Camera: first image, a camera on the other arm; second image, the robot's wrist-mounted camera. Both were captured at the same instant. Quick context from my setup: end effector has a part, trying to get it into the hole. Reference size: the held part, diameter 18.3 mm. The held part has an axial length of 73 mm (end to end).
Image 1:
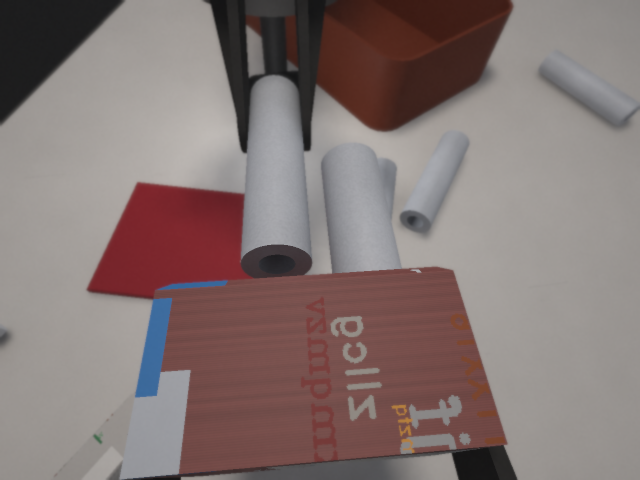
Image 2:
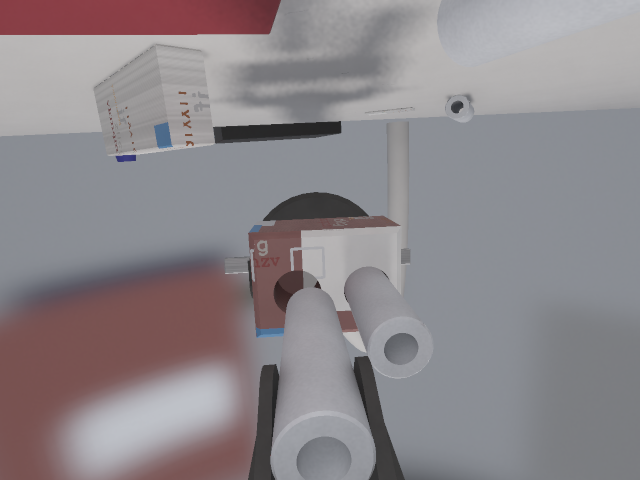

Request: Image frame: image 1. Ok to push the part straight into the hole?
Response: No. Swing the part's back end 2° nearer to the camera, pivoting on its tip. Shift the part 4.3 mm to the left and 3.9 mm further from the camera. Then slide it straight in.
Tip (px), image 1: [276, 264]
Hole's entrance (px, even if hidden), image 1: [259, 309]
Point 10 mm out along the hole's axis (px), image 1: [260, 273]
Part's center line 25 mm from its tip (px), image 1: [276, 192]
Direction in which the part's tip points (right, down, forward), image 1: [0.08, 0.81, -0.58]
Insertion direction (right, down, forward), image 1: [0.08, 0.84, -0.54]
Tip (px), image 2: [310, 311]
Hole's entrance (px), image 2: [297, 293]
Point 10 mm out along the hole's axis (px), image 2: [297, 302]
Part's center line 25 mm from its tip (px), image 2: [313, 339]
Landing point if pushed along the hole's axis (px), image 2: [309, 300]
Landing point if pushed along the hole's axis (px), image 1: [277, 302]
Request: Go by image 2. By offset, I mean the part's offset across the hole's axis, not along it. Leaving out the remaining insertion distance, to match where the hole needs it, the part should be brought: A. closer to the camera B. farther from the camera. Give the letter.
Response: A
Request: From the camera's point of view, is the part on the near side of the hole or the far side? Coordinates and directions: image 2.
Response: The far side.
